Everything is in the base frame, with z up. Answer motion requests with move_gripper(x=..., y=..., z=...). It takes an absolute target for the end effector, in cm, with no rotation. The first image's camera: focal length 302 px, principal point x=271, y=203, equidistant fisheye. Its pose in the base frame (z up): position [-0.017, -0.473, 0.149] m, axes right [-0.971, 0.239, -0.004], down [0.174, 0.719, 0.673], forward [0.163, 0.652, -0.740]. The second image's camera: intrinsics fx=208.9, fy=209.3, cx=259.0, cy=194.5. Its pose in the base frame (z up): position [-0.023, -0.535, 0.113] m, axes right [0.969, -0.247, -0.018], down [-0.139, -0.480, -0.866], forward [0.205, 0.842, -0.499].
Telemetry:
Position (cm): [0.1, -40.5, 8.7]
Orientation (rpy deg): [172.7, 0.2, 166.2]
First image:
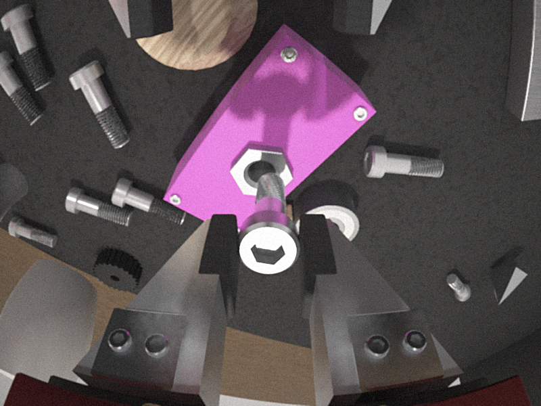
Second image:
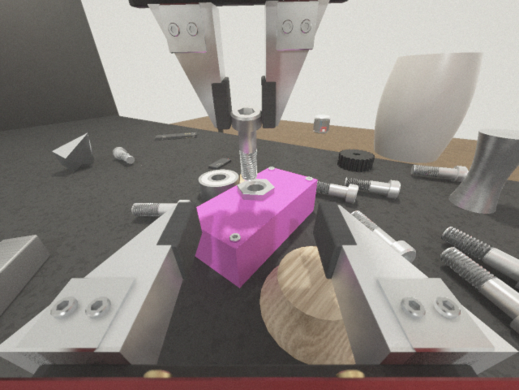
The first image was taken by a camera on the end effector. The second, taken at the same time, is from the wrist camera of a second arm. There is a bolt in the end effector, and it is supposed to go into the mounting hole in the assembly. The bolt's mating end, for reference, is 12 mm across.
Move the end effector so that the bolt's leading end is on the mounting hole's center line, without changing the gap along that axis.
move_gripper(x=0.6, y=-40.5, z=8.7)

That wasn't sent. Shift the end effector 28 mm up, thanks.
move_gripper(x=0.1, y=-40.5, z=11.5)
